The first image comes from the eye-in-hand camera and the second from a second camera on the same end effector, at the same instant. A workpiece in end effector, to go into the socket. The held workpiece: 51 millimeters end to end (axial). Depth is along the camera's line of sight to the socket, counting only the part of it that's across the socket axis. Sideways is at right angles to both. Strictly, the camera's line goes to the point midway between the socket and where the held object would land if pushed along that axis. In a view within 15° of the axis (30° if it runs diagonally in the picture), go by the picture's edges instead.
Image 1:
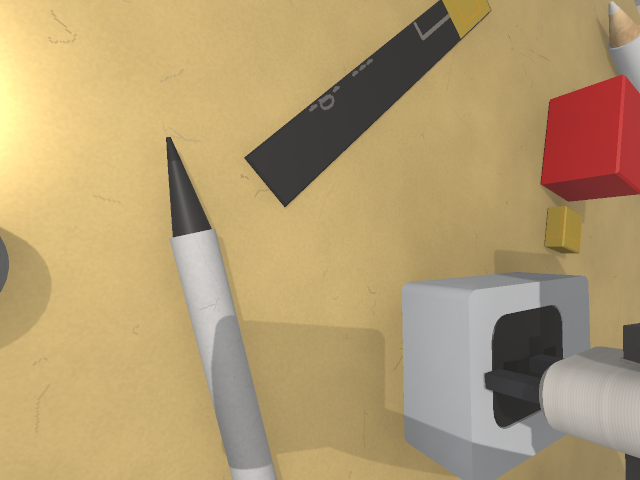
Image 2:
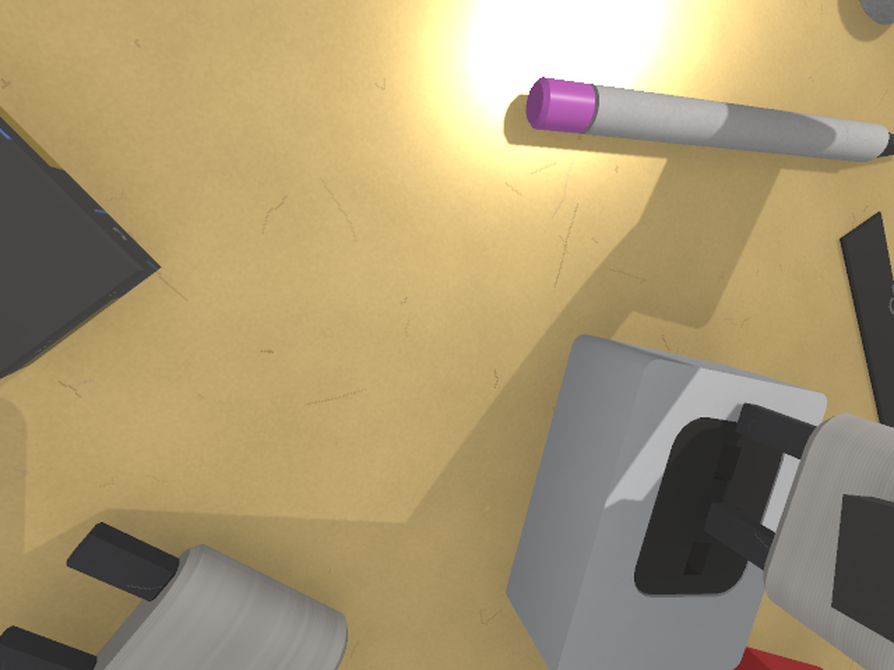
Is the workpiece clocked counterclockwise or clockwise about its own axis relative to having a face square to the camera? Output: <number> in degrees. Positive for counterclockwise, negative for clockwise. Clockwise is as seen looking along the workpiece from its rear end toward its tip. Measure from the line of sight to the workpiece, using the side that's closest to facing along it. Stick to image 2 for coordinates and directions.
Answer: 15

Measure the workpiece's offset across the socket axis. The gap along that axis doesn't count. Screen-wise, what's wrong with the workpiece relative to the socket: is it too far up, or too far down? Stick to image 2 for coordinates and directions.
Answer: It's too far up on the screen.

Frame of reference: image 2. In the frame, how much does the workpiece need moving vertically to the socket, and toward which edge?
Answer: 10 mm, toward the bottom edge

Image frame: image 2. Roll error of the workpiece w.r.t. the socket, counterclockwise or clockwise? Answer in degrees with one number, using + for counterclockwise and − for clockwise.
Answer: 0

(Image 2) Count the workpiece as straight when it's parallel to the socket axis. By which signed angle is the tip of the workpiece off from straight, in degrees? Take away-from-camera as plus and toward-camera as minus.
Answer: -5°
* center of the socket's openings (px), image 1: [531, 362]
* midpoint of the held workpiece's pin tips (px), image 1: [513, 369]
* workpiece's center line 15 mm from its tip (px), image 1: [571, 382]
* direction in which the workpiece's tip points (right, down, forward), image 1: [-0.53, 0.11, 0.84]
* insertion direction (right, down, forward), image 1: [-0.53, 0.03, 0.85]
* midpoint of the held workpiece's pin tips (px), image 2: [727, 466]
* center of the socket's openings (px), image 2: [712, 511]
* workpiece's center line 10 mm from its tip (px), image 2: [774, 490]
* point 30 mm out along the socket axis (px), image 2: [868, 615]
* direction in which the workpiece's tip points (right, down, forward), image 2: [-0.39, -0.20, 0.90]
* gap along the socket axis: 0 mm
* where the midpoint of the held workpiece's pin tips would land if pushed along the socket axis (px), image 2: [726, 466]
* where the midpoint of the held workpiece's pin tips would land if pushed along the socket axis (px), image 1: [512, 369]

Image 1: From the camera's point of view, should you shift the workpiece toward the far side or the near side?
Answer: The far side

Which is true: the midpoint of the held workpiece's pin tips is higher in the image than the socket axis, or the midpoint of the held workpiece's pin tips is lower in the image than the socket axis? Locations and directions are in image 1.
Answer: lower

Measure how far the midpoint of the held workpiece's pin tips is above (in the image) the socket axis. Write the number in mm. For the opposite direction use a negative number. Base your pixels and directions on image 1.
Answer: -4
